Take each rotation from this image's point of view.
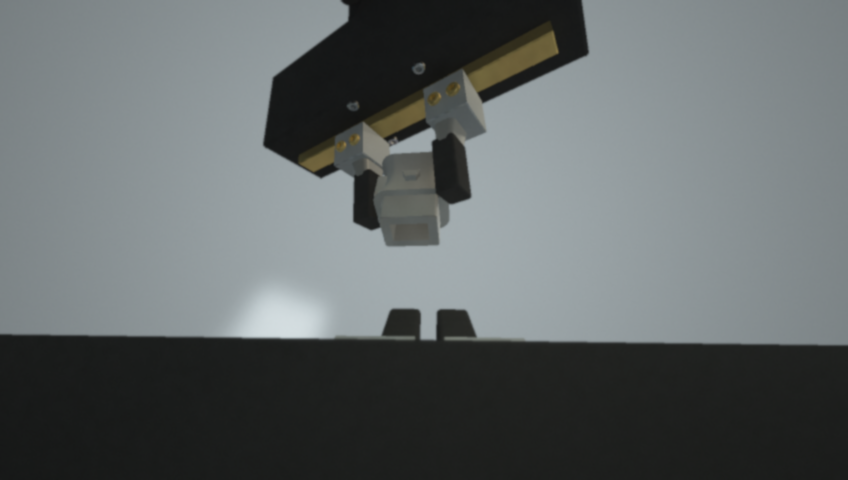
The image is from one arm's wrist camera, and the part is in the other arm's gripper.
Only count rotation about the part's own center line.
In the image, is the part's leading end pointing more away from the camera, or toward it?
toward
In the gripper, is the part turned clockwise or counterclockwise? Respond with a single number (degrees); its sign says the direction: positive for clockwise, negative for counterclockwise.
+25
